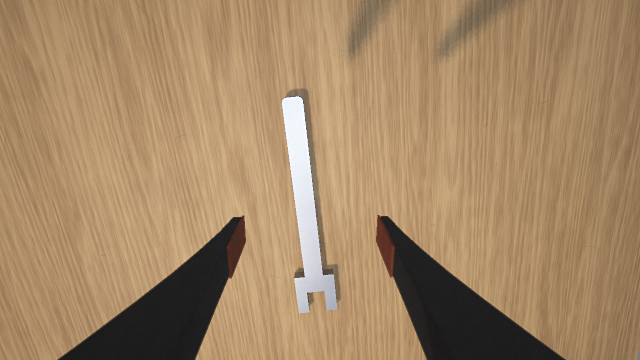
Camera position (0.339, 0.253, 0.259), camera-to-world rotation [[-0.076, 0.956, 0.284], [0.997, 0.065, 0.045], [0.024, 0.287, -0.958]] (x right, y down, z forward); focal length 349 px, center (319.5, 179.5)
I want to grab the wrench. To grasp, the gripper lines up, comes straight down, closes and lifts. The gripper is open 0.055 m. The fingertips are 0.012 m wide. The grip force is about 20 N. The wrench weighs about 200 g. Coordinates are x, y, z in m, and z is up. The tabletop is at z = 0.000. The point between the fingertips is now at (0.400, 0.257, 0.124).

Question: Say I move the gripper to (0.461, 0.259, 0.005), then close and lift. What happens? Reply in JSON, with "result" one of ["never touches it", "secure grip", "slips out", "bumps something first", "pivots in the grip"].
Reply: {"result": "secure grip"}

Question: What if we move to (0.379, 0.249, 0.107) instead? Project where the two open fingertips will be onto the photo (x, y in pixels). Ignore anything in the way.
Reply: (234, 167) and (357, 167)

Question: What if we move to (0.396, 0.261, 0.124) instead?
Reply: (254, 219) and (386, 219)
